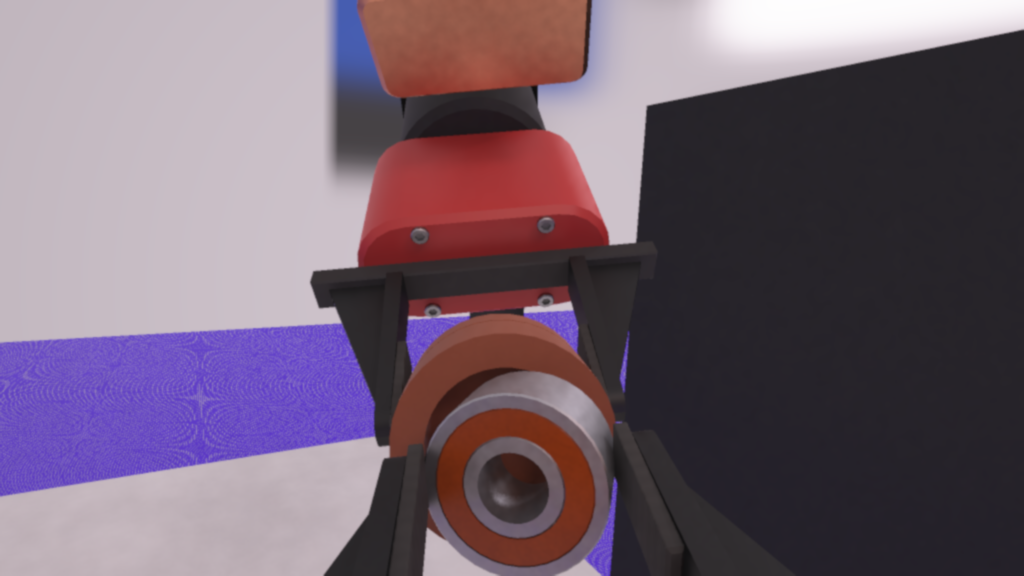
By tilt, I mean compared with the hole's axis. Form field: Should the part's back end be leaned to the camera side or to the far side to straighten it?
The back end should be leaned 3° to the far side.

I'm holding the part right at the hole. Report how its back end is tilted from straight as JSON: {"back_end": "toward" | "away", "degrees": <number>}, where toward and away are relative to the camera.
{"back_end": "toward", "degrees": 3}

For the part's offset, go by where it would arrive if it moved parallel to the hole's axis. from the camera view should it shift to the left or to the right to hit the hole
to the left

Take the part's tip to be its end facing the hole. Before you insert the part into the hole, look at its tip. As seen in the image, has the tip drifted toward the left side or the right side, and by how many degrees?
The right side, 17 degrees

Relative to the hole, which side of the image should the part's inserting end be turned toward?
Left

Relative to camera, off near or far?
Near

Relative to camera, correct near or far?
Far
